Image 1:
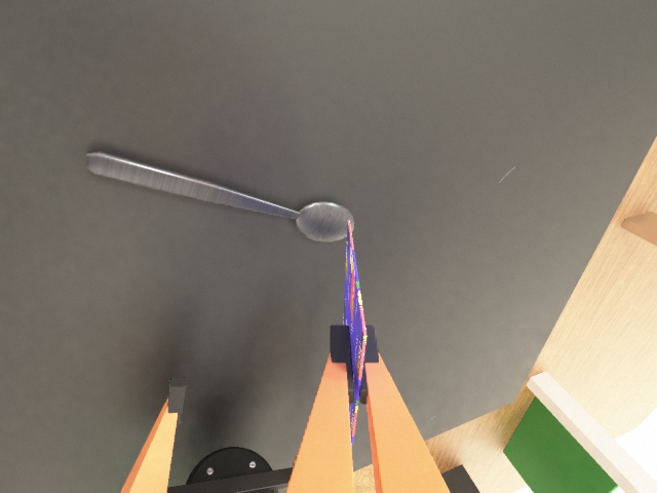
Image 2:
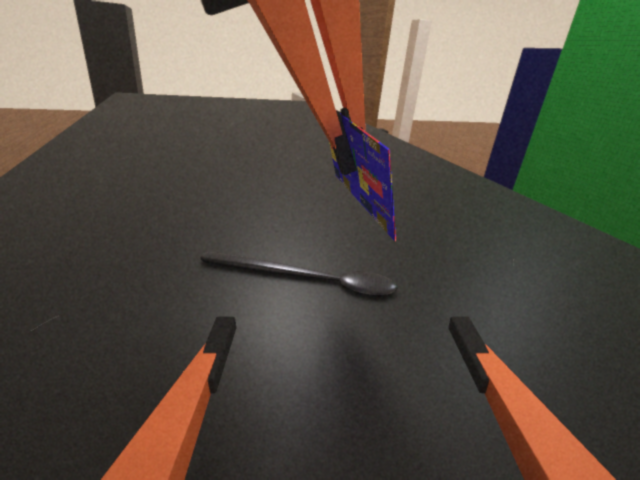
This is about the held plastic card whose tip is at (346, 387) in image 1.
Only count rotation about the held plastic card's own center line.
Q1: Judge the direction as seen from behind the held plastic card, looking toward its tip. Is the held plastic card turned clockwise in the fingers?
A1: No
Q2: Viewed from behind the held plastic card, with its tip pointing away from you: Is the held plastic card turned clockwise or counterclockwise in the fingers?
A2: Counterclockwise
